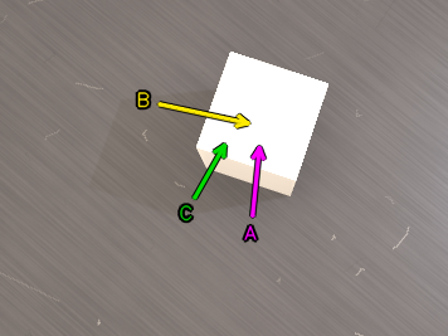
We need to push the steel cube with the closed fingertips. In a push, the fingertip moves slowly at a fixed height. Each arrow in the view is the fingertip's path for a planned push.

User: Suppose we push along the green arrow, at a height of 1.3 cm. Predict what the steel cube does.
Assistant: It slides, and turns clockwise by about 20° (seen from above).
